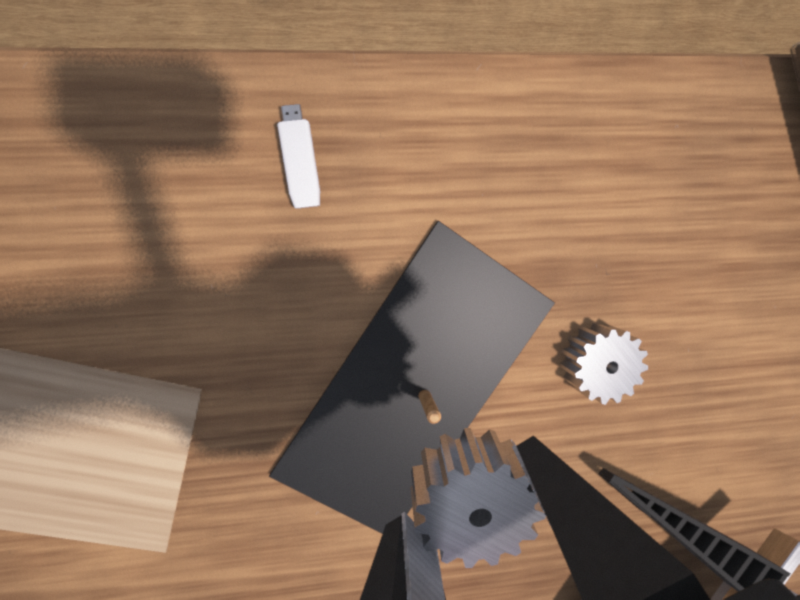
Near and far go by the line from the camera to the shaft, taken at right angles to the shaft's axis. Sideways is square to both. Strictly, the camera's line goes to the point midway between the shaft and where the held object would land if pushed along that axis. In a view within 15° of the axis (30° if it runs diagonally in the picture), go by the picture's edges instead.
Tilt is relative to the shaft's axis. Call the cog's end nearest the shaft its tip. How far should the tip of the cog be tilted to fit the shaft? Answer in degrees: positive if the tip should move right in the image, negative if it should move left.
-7°

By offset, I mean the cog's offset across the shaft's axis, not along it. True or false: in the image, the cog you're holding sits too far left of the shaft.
False

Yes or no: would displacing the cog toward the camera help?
No

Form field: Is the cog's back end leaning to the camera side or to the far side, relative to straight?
The back end leans 6° to the far side.
